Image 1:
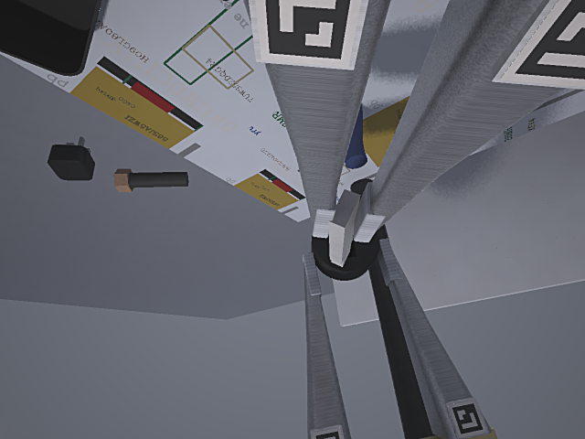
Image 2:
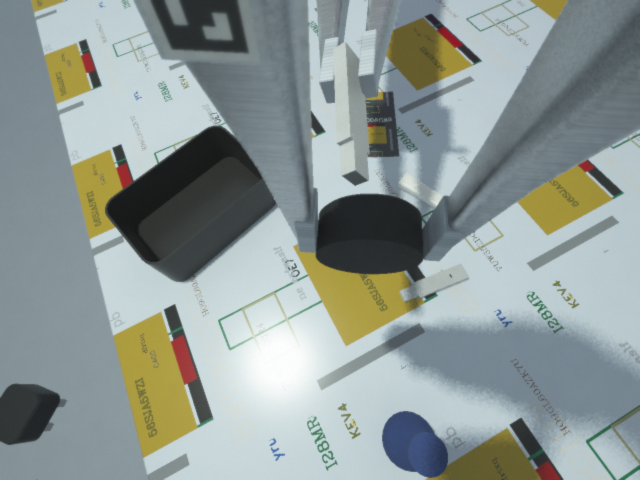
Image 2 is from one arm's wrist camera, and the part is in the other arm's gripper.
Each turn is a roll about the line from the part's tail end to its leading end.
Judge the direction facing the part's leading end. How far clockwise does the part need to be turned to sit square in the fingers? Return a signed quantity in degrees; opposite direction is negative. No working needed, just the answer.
20
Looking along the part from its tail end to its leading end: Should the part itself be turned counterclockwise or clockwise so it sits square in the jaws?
Counterclockwise
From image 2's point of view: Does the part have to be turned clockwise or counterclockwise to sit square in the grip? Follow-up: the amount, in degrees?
Clockwise, 20 degrees
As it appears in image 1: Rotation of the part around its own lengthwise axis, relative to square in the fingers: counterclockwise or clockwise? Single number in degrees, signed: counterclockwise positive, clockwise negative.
-20
